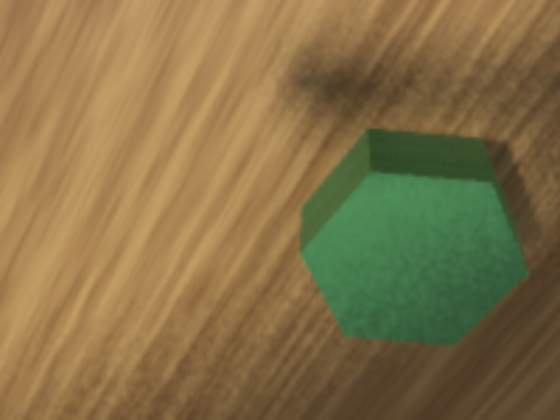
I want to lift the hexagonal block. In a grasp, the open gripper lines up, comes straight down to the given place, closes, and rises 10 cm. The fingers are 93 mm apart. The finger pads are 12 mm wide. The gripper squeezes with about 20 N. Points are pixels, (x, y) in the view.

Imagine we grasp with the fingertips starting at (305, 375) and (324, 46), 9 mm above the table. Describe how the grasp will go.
It slips out as the fingers close.
